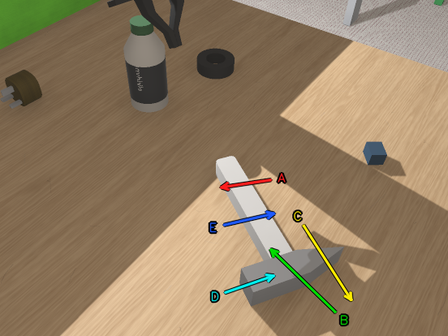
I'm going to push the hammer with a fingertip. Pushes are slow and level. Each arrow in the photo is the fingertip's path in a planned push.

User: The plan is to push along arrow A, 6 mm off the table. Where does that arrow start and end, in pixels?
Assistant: From (270, 179) to (221, 187)

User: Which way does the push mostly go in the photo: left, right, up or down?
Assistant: left

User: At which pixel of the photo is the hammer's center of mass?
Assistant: (282, 267)

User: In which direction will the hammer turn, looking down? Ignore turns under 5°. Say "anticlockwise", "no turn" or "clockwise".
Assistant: anticlockwise
